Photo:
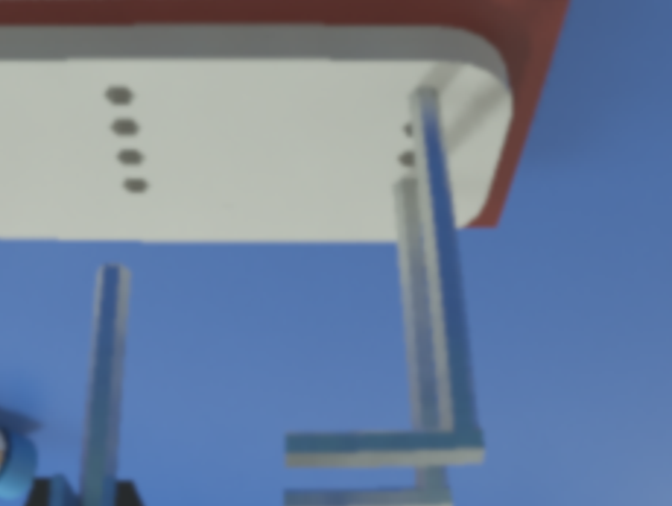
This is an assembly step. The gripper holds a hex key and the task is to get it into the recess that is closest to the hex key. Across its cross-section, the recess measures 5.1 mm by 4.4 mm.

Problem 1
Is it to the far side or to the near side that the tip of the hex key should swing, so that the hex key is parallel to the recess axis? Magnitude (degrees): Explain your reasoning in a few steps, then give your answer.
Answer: If it were straight, the hex key would be seen about 60° from end-on
It's seen about 60° from end-on
Its back end leans 60 - 60 = 0°
Answer: 0 degrees
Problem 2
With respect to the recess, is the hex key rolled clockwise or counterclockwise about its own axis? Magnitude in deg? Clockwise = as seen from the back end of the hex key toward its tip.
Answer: Can't tell exactly from this view: somewhere between 15 degrees clockwise and 22 degrees counterclockwise. I'd look again from closer, or from another side.
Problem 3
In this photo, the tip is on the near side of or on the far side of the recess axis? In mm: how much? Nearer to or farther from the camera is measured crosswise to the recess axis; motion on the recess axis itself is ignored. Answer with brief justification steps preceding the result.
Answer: Tip at (114, 269), recess at (125, 127)
Gap along the axis ≈ 26.5 mm
Pushed straight in, it lands at (130, 119)
Its miss has a component of 8.6 px to the near side
Scale that way ≈ 4.01 px/mm
Offset = 8.6 / 4.01 = 2.1 mm
Answer: Near side, 2.1 mm
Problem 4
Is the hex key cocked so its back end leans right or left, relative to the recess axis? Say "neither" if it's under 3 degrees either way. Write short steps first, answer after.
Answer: Tip at (114, 269)
30 mm back along its center line: (98, 477)
If it were straight, that would be at (95, 477)
The difference has a component of 2.7 px right
At about 8.11 px/mm, that's 2.7 / 8.11 = 0.3 mm
Its back end leans asin(0.3 / 30) = 1° that way, so its tip points left
Answer: neither
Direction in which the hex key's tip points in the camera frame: [-0.01, -0.77, 0.64]
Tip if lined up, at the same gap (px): (108, 276)
